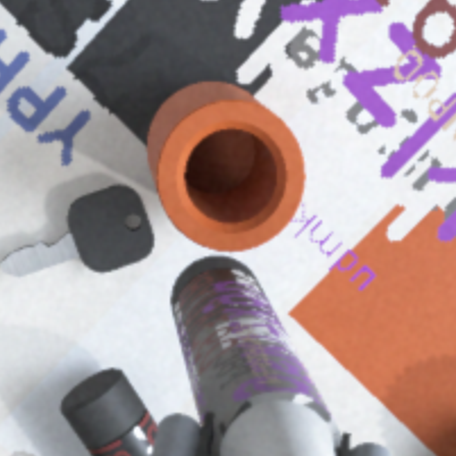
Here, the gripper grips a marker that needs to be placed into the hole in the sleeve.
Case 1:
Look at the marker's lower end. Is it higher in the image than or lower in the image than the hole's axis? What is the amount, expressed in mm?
20.8 mm lower
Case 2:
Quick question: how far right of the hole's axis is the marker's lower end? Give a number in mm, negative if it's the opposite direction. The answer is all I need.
-5.8
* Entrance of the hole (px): (231, 178)
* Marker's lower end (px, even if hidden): (216, 299)
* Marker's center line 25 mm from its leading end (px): (229, 334)
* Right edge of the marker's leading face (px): (256, 297)
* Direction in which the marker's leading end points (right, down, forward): [-0.15, -0.38, 0.91]
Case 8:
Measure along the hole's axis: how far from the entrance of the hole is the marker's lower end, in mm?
Hard to tell when looking along the axis: about 10 to 37 mm. A look from the side would settle it.
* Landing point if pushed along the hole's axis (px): (206, 275)
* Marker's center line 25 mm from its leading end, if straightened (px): (229, 334)
